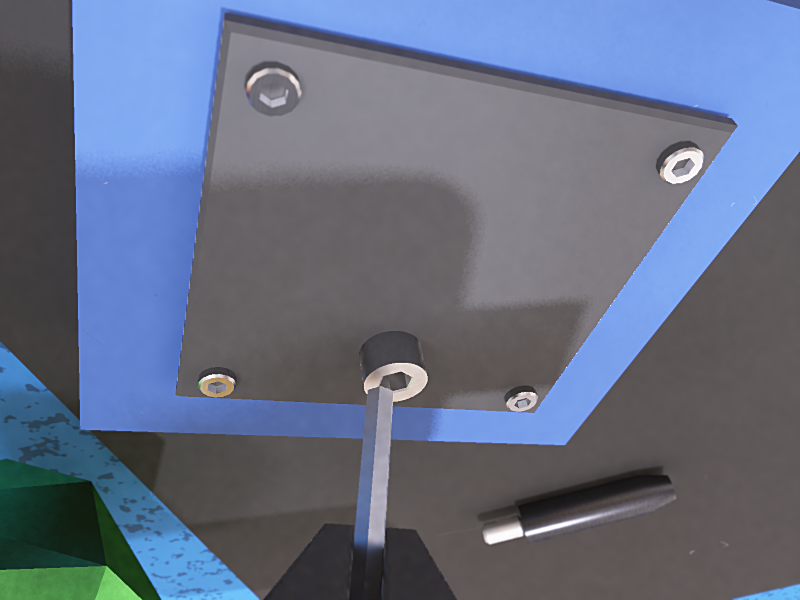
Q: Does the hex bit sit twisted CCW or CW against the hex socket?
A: It sits twisted 18° CCW.
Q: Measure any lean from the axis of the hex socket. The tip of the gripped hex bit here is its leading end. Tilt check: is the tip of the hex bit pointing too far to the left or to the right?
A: right
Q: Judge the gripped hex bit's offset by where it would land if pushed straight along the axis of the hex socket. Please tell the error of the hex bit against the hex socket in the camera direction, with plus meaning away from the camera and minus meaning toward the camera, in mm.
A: -0.9 mm
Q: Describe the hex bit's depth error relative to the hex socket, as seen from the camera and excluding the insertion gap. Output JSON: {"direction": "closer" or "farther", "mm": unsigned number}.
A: {"direction": "closer", "mm": 0.9}
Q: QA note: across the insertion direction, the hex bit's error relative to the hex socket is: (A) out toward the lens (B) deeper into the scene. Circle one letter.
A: A
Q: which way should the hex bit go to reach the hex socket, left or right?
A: right
